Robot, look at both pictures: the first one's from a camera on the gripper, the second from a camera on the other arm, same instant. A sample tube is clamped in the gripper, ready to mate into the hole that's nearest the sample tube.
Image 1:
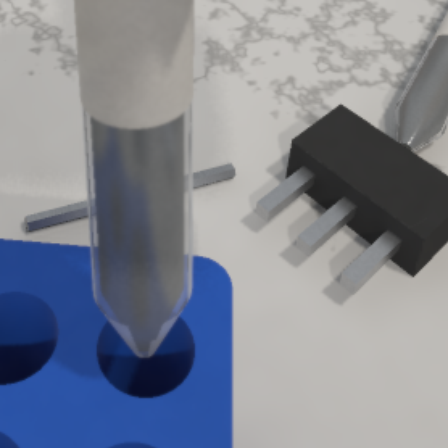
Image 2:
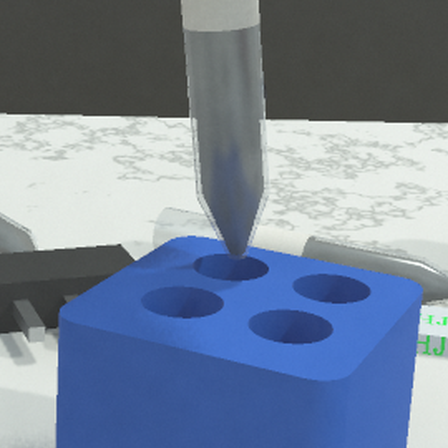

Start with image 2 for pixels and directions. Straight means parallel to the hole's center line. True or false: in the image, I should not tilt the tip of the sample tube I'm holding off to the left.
False
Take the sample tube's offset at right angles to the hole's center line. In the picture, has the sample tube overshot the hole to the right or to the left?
It has overshot to the right.
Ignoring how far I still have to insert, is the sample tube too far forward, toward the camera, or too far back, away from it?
It's too far forward.
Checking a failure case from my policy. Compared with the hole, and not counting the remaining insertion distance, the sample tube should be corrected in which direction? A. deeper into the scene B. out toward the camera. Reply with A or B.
A
